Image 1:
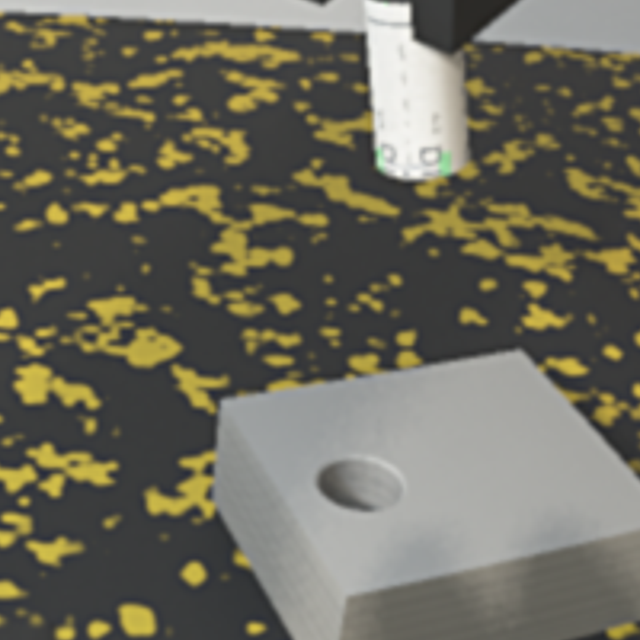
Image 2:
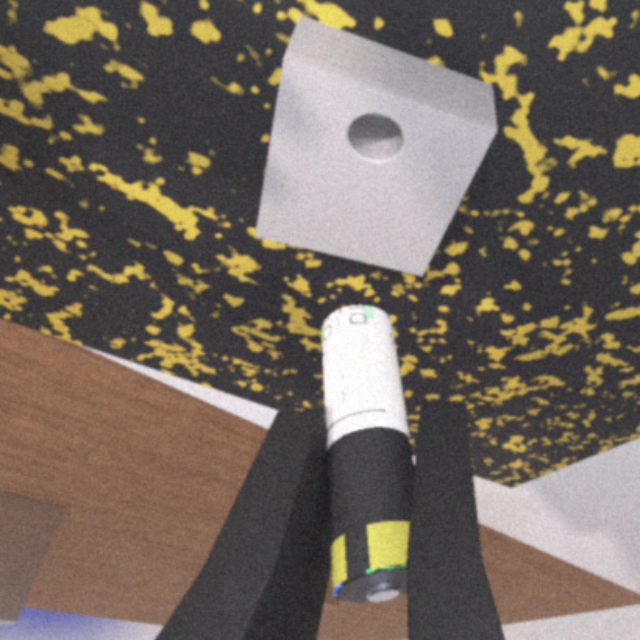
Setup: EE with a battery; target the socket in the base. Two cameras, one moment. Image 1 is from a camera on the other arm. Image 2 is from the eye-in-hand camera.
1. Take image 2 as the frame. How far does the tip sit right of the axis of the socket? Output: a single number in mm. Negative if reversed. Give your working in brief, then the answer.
Tip at [357, 327], socket at [375, 139]
Gap along the axis ≈ 60.2 mm
Pushed straight in, it lands at [379, 153]
Its miss has a component of 5.2 px right
Scale that way ≈ 3.67 px/mm
Offset = 5.2 / 3.67 = 1.4 mm
Final answer: 1.4
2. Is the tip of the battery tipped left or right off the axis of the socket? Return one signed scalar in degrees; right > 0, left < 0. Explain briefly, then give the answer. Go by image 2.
Tip at [357, 327]
50 mm back along its center line: [383, 586]
If it were straight, that would be at [323, 600]
The difference has a component of 56.6 px right
At about 6.86 px/mm, that's 56.6 / 6.86 = 8.3 mm
Its back end leans asin(8.3 / 50) = 10° that way, so its tip points left
Final answer: -10
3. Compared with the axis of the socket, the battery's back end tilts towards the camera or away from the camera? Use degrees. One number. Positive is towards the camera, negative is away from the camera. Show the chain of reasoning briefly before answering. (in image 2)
If it were straight, the battery would be seen about 55° from end-on
It's seen about 49° from end-on
Its back end leans 55 - 49 = 6° towards the camera, so its tip points away from the camera
Final answer: 6
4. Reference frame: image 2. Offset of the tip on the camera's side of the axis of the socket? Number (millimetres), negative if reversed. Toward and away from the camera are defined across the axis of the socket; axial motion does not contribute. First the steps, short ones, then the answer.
Image 2: tip at [357, 327], socket at [375, 139]
Image 1: tip at [423, 163], socket at [360, 482]
Let g be the gap along the axis, d the offset away from image 2's camera, and s the offset to the right in image 2
s ≈ 1.4 mm
In image 2 it looks 38.5 mm out along the axis: 0.58 g + 0.82 d - 0.01 s = 38.5
In image 1 it looks 2.7 mm across the axis (right is positive): 0.78 d - 0.63 s = 2.7
Solving: g = 59.9 mm, d = 4.6 mm
Final answer: -4.6
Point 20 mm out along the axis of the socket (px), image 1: [374, 387]
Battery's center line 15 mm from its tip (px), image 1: [417, 72]
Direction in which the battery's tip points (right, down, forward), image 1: [0.13, 0.90, 0.41]
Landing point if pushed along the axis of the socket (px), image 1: [377, 471]
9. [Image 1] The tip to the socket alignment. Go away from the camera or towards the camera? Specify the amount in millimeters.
Towards, 4.0 mm
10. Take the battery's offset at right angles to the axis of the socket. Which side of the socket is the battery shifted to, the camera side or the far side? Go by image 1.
The far side, 4.0 mm.
